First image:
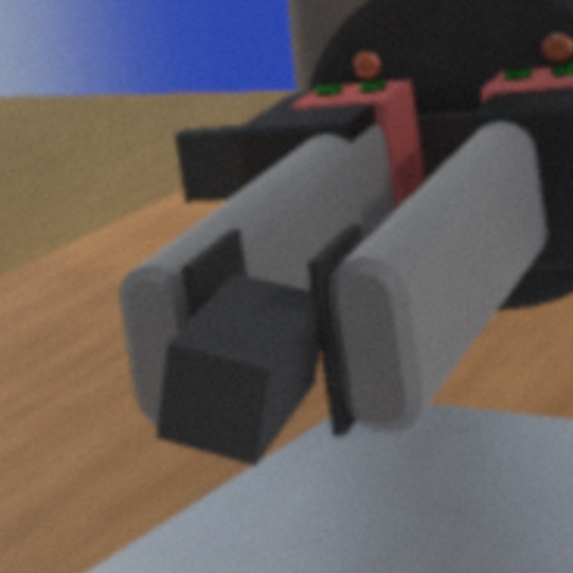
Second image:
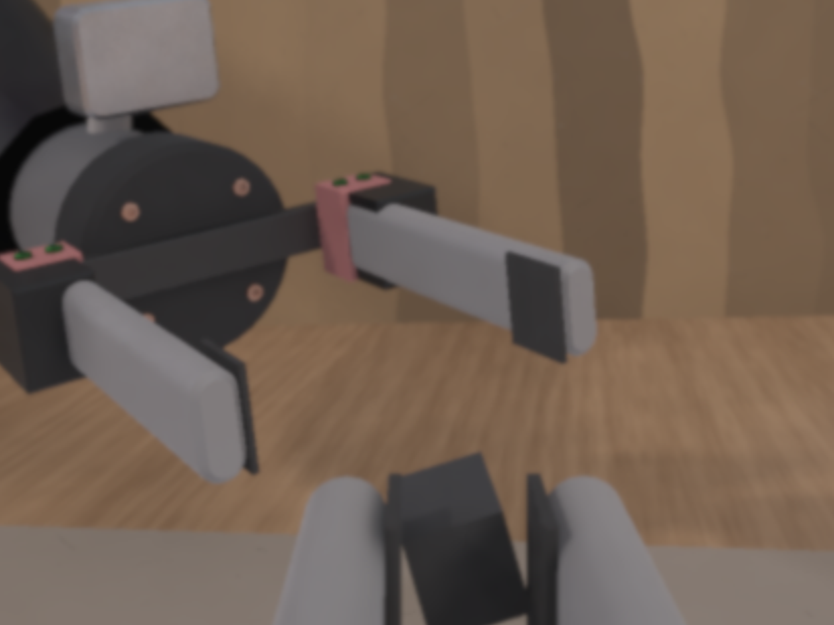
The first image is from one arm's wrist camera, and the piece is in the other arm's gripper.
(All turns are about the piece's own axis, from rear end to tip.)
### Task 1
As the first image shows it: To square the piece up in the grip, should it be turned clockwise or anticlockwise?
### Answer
Anticlockwise

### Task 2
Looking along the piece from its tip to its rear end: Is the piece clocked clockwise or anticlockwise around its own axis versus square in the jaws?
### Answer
Clockwise
